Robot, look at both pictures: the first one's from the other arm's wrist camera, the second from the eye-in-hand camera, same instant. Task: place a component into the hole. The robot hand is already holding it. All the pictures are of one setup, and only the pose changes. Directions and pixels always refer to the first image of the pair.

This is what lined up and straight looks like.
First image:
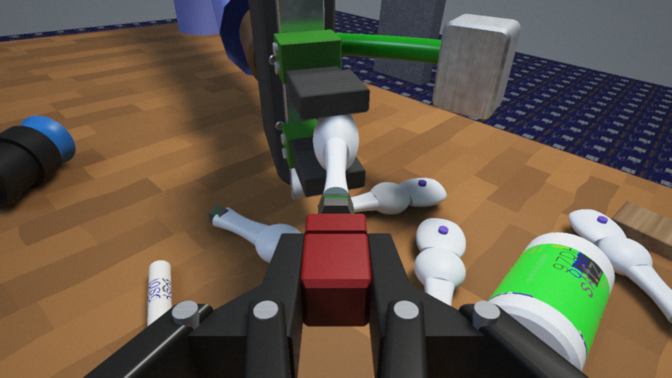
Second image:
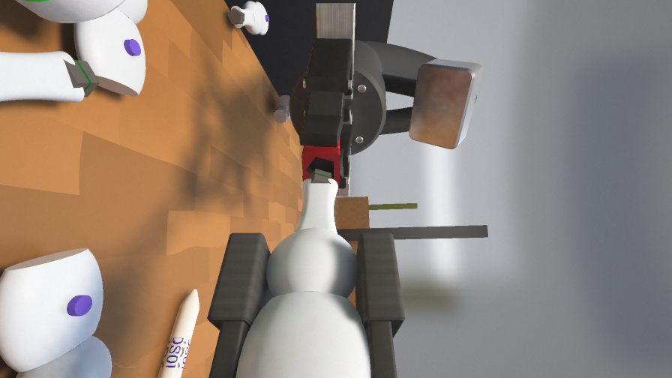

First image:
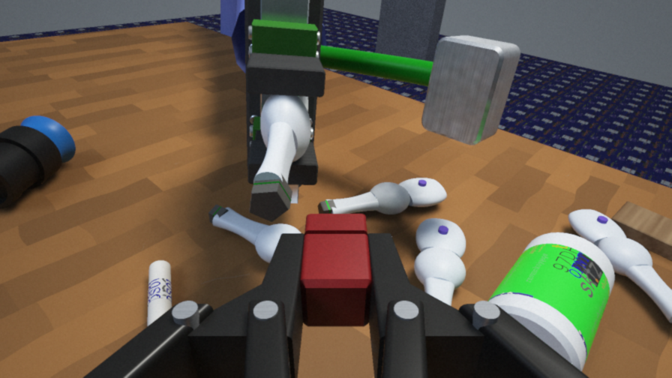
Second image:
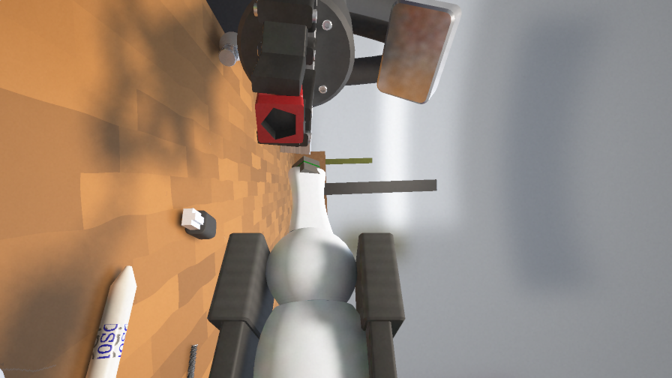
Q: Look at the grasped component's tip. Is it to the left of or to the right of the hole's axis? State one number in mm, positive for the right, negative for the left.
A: -19.4

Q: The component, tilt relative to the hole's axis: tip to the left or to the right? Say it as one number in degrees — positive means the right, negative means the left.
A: 0.0

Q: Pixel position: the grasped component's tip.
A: [267, 206]

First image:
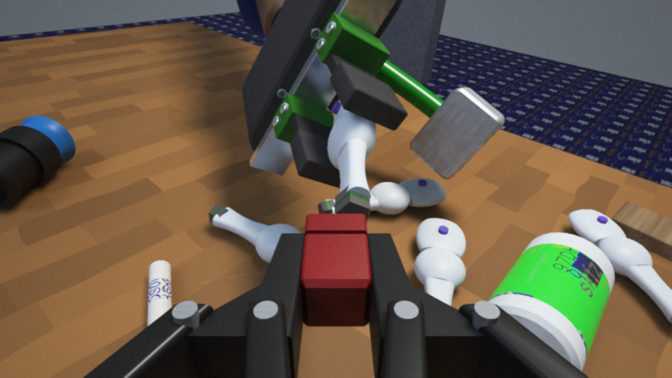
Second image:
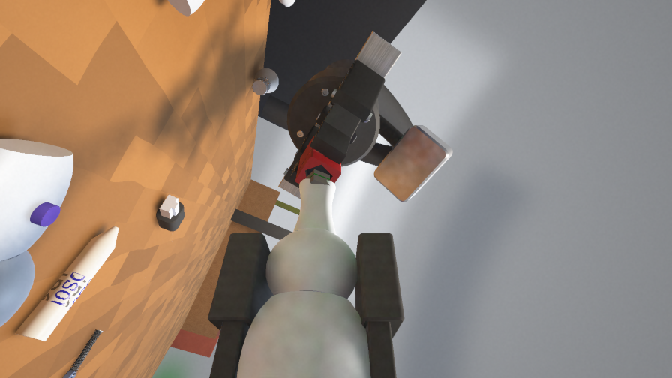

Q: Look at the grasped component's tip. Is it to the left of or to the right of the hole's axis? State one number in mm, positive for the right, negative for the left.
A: 5.3

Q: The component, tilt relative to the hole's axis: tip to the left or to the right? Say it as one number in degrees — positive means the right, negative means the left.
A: -1.2

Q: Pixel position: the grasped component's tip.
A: [353, 215]

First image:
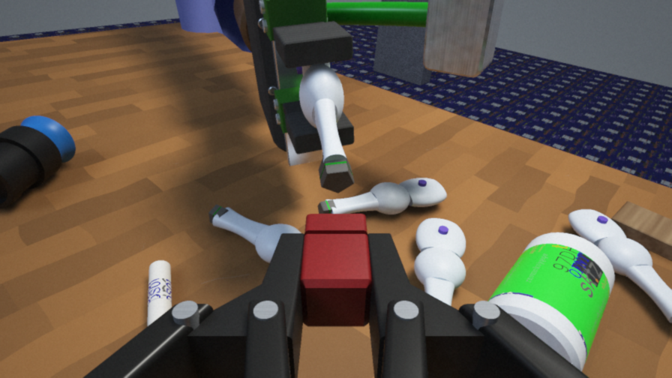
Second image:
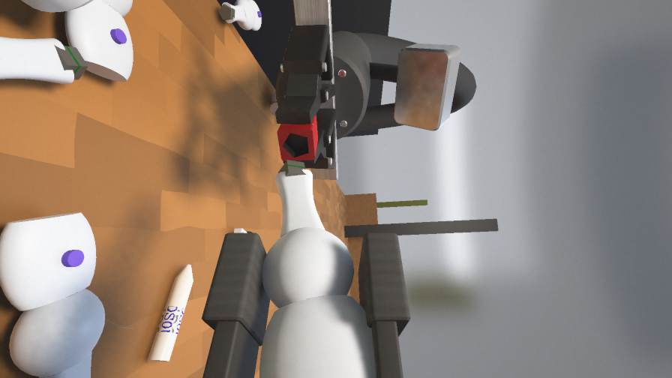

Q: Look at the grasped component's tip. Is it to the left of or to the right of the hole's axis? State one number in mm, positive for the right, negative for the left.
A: 0.6

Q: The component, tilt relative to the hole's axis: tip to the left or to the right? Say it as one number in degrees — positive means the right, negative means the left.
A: 7.8

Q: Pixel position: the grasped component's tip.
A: [337, 182]

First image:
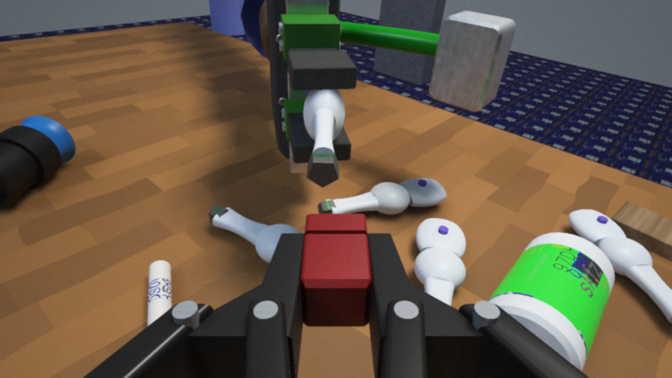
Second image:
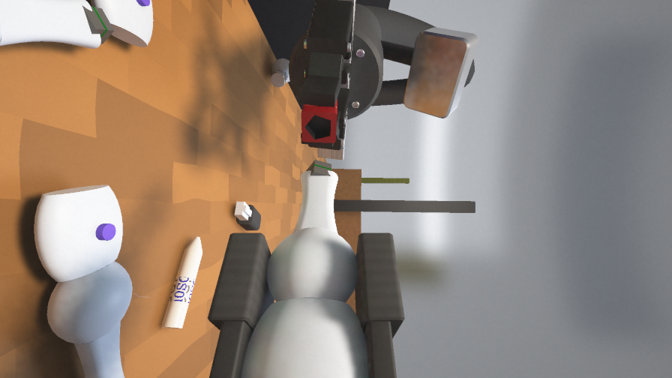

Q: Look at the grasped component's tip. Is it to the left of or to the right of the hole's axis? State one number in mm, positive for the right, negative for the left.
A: -4.4

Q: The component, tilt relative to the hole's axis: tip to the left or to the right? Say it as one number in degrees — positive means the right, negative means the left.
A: 1.0

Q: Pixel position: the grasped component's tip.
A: [323, 174]
